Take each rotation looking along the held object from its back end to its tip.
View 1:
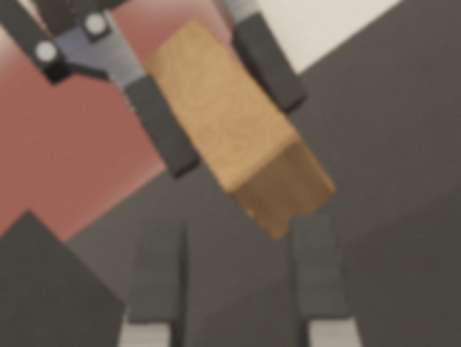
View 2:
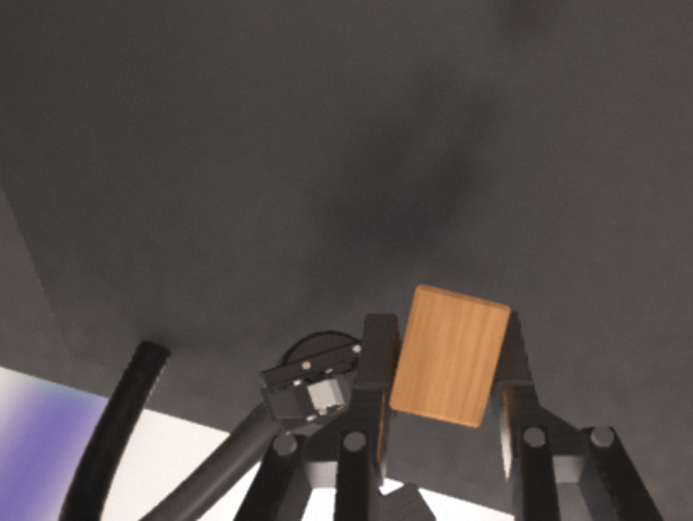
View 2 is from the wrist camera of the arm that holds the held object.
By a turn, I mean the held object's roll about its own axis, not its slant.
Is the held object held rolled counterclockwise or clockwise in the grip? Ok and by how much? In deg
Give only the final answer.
Clockwise, 15 degrees
